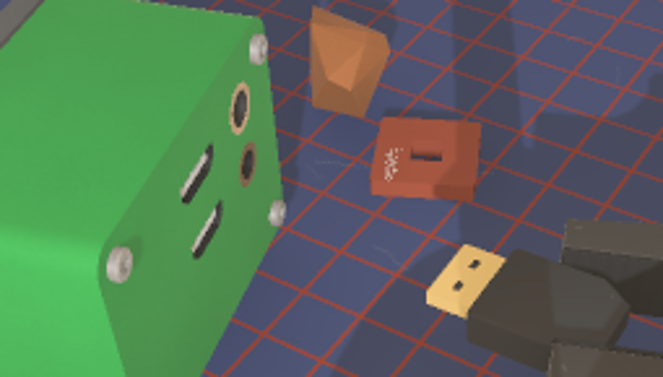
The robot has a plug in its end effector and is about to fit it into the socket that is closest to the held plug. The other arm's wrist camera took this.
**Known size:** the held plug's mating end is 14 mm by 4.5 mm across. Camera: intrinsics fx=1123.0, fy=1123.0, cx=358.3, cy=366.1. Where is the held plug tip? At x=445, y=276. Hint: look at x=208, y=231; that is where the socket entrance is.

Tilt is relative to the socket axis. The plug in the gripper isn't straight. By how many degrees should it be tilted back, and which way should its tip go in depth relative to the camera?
11°, tip toward the camera

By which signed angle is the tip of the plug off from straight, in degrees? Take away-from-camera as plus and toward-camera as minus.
+11°

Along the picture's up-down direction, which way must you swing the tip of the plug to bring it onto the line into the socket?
Downward

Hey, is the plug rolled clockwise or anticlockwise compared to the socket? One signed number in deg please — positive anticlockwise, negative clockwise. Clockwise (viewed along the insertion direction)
0
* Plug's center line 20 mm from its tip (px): x=548, y=315
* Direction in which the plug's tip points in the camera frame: [-0.85, -0.36, 0.39]
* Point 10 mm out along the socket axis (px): x=258, y=241
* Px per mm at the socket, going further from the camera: 2.0
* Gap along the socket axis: 45.2 mm
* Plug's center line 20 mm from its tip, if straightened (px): x=557, y=297
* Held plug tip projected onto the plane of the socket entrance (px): x=208, y=232
